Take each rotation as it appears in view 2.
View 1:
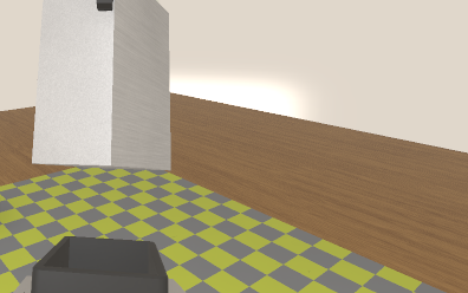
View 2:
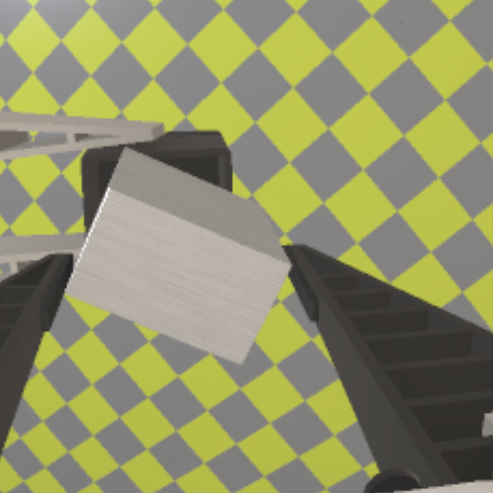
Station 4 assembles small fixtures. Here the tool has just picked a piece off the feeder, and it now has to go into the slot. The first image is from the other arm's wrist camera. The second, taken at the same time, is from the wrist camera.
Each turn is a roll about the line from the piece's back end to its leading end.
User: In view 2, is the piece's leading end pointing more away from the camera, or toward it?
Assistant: away
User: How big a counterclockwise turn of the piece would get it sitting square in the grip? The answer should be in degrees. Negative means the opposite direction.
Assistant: +26
